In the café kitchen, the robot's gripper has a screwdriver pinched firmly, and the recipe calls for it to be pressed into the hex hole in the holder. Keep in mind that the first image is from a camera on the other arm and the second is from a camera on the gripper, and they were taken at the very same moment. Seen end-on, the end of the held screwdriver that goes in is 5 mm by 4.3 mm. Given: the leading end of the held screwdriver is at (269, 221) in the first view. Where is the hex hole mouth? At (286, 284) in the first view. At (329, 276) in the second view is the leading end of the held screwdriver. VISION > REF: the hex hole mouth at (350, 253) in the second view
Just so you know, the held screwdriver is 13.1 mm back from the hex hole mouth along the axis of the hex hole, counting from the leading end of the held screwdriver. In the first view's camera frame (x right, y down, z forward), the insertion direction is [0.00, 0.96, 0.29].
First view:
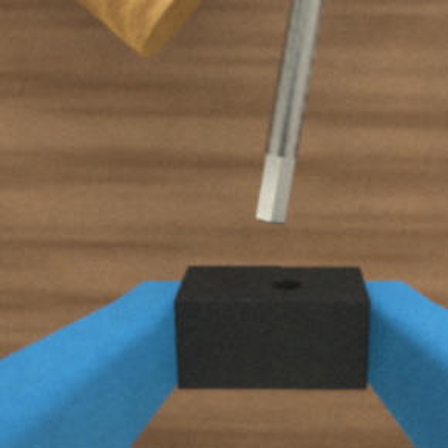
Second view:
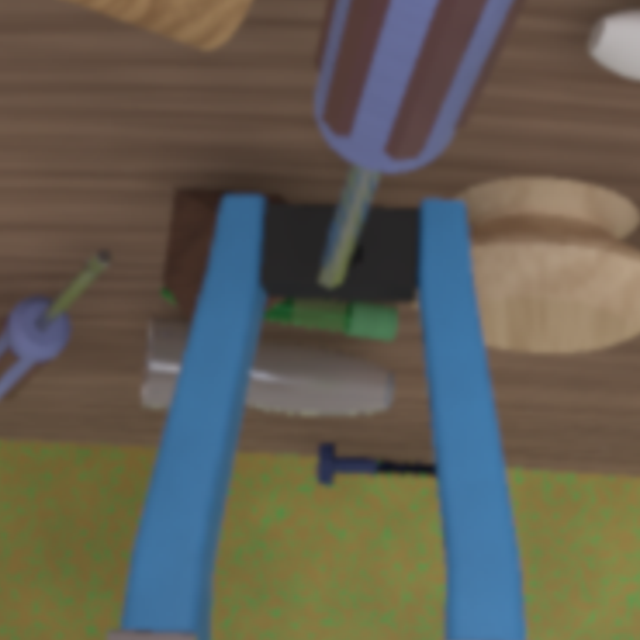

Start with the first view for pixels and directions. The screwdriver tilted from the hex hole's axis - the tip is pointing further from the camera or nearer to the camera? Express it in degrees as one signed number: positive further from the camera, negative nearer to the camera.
-7
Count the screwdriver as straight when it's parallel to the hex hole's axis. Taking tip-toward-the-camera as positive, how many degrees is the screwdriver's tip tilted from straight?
7 degrees
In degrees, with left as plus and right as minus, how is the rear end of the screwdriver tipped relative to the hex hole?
-10°
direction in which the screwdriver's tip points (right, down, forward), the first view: [-0.17, 0.97, 0.18]
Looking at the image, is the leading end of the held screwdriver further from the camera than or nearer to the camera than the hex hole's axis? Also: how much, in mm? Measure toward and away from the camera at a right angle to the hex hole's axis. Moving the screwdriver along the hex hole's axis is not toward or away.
nearer, 7.5 mm
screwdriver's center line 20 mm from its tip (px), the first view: (292, 88)
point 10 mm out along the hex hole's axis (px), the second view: (347, 242)
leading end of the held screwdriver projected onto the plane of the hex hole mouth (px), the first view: (269, 301)
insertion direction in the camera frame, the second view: [0.00, 0.00, 1.00]
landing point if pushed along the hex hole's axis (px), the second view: (334, 289)
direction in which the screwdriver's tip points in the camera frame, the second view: [-0.17, 0.11, 0.98]
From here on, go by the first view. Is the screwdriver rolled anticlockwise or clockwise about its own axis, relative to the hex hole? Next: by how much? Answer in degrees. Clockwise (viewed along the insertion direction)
anticlockwise, 3 degrees
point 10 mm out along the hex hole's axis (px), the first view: (287, 227)
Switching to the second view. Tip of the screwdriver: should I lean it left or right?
Right.
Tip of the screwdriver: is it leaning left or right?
Left.
